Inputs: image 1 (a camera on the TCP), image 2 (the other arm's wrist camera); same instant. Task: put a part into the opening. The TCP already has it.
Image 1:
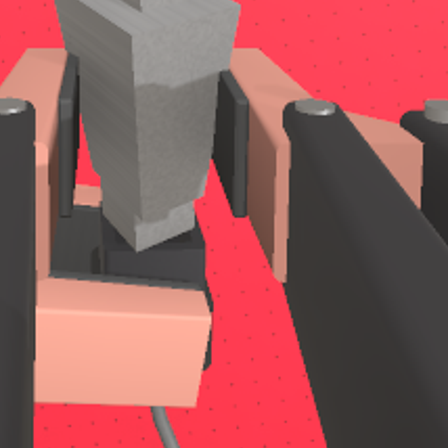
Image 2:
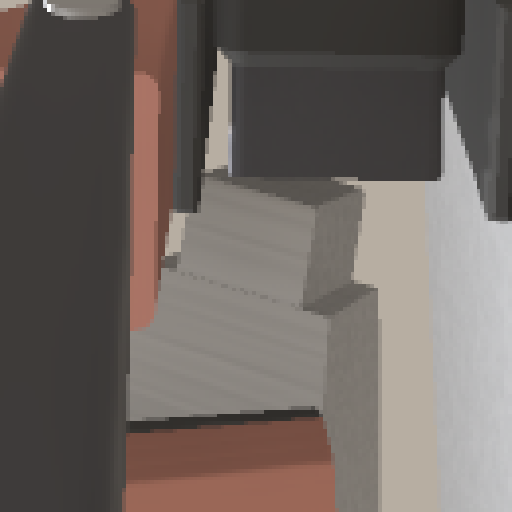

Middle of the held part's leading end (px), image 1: (147, 222)
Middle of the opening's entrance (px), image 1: (150, 222)
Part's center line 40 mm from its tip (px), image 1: (140, 12)
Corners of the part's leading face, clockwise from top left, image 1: (104, 216), (157, 195), (191, 228), (137, 252)
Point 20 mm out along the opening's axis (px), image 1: (151, 119)
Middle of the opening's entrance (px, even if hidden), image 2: (330, 150)
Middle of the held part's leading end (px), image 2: (281, 181)
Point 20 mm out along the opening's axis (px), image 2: (324, 376)
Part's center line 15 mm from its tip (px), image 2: (253, 354)
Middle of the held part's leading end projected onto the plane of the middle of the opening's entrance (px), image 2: (282, 152)
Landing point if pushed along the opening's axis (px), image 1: (147, 235)

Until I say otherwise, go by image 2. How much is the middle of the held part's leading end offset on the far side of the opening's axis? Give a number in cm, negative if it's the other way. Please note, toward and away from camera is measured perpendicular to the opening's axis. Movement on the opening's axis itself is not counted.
-0.12

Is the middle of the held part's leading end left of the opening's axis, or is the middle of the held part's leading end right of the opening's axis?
Left

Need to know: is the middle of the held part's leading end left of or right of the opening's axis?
Left

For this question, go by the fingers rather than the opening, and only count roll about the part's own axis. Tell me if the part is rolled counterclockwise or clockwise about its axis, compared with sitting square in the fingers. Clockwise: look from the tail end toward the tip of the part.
Counterclockwise

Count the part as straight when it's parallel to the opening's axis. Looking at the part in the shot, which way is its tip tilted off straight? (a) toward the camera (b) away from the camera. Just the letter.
b

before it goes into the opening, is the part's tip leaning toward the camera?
no

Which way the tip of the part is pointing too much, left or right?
It points too much to the right.

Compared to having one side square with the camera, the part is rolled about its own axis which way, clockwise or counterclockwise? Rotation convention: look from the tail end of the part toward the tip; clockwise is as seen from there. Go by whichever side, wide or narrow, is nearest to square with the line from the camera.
Counterclockwise

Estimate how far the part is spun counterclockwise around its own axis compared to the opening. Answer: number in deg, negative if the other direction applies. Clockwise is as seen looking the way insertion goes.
26

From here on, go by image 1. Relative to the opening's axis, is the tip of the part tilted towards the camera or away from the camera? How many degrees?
Away, 8°

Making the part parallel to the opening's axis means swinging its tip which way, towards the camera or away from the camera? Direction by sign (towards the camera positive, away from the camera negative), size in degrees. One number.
8
